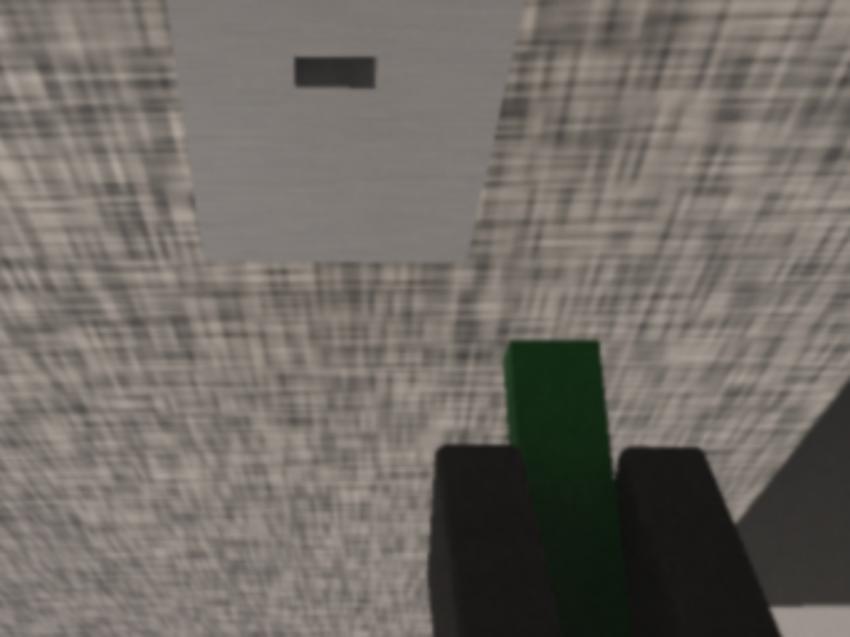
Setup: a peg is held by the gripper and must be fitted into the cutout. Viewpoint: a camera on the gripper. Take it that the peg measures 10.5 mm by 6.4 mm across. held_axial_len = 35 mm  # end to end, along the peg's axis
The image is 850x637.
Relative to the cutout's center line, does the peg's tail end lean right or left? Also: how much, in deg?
0°
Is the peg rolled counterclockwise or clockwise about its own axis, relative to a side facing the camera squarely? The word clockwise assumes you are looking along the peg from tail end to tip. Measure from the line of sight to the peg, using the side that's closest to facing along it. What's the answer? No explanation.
Clockwise
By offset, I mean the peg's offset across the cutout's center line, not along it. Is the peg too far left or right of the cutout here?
right
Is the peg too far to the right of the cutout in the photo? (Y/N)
Y
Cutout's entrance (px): (335, 72)
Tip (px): (550, 350)
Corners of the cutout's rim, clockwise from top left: (294, 56), (377, 57), (375, 88), (294, 87)
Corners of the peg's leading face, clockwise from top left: (510, 338), (599, 339), (588, 360), (502, 360)
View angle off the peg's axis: 67°
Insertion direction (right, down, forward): [0.00, -0.87, 0.49]
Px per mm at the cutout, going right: 7.3
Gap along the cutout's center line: 42 mm
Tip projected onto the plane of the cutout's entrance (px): (525, 62)
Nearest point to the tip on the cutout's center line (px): (334, 357)
